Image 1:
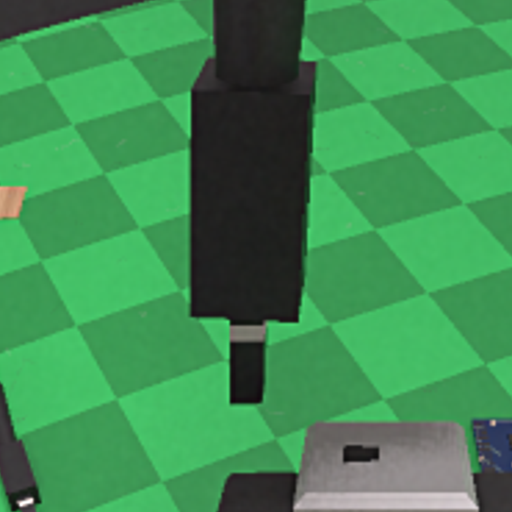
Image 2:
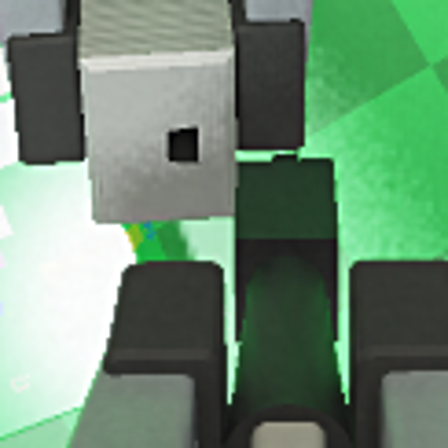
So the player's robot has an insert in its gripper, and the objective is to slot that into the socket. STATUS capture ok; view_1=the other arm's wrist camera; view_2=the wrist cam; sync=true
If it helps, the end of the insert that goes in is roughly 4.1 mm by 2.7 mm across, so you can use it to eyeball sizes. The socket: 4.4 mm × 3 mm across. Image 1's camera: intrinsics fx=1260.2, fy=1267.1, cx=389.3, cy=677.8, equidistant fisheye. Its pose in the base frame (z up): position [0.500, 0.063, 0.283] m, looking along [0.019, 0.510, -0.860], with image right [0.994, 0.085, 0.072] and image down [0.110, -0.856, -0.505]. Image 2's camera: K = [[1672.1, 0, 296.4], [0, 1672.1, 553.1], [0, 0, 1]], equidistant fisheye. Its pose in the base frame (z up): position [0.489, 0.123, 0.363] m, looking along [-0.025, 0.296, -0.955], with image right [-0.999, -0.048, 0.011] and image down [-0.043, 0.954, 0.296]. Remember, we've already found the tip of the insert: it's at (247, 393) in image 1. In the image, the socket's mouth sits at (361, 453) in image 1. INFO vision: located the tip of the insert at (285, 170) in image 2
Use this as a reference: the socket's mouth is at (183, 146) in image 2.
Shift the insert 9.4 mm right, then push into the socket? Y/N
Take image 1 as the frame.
No. Swing the insert's rear end 4 degrees left and 14 degrees away from the camera, pivoting on its tip. Then make that move, and slide it straight in.

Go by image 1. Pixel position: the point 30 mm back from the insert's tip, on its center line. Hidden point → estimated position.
(257, 44)

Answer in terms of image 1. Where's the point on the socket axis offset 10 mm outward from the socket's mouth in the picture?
(359, 340)

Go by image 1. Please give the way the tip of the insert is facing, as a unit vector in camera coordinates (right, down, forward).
[-0.08, 0.72, 0.69]

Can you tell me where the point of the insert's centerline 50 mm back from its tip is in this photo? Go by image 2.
(288, 426)

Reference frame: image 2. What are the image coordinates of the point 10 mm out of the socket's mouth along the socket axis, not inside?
(187, 204)

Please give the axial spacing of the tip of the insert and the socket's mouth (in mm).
5.5 mm

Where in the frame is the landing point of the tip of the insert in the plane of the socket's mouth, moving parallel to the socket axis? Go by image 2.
(280, 139)

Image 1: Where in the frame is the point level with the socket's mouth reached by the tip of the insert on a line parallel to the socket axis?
(250, 455)

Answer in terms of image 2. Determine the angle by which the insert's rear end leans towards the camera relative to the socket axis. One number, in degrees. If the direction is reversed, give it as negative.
+14

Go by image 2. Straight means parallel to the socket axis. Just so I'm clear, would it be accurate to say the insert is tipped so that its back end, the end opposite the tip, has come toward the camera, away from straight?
Yes

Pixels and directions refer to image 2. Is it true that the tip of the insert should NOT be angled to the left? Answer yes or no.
no

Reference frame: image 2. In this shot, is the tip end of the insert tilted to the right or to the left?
It's tilted to the right.
